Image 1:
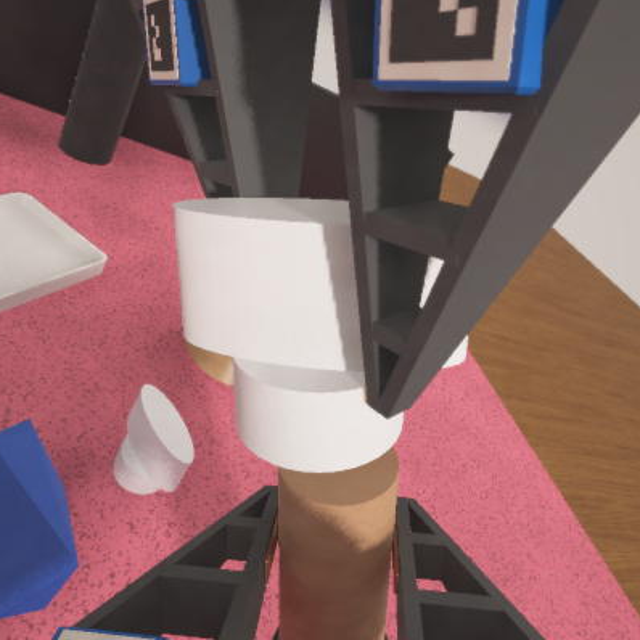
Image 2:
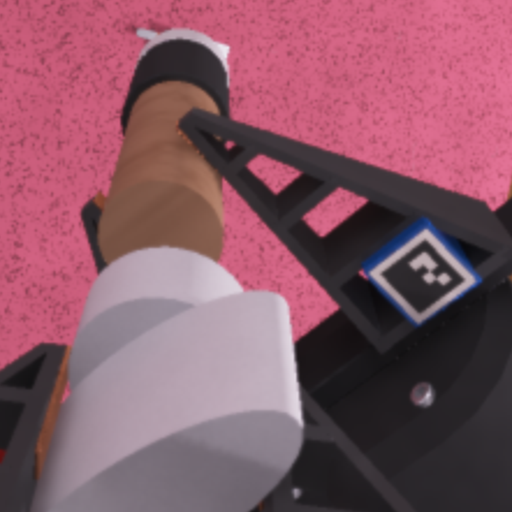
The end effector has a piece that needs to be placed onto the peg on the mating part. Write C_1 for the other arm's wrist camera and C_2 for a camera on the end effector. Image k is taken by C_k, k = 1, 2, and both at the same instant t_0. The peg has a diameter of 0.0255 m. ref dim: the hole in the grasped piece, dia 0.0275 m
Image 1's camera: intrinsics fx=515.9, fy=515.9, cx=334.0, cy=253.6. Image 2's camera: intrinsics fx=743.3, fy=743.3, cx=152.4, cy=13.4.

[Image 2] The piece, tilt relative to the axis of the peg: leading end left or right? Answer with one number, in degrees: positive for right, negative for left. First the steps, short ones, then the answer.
Leading end at (168, 321)
30 mm back along its center line: (151, 455)
If it were straight, that would be at (155, 455)
The difference has a component of 4.1 px left
At about 6.95 px/mm, that's 4.1 / 6.95 = 0.6 mm
Its back end leans asin(0.6 / 30) = 1° that way, so its leading end points right
Answer: 1
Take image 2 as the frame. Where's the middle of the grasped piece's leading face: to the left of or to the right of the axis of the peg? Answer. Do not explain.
right
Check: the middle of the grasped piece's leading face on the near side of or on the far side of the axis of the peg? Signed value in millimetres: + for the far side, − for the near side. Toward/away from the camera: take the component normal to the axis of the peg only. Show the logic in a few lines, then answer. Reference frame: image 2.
Image 2: leading end at (168, 321), peg at (160, 238)
Image 1: leading end at (319, 415), peg at (338, 458)
Let g be the gap along the axis, d the offset away from image 2's camera, and s the offset to the right in image 2
s ≈ 3.2 mm
In image 2 it looks 14.4 mm out along the axis: 0.52 g + 0.86 d - 0.02 s = 14.4
In image 1 it looks 7.5 mm out along the axis: 0.76 g - 0.39 d - 0.52 s = 7.5
Solving: g = 15.8 mm, d = 7.3 mm
Answer: 7.3
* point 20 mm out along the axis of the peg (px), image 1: (341, 376)
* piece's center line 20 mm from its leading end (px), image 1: (320, 318)
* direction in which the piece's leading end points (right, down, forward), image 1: [-0.02, 0.95, 0.31]
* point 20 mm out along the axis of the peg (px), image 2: (152, 299)
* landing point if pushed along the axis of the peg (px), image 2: (172, 271)
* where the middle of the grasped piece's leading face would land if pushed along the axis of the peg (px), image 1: (317, 482)
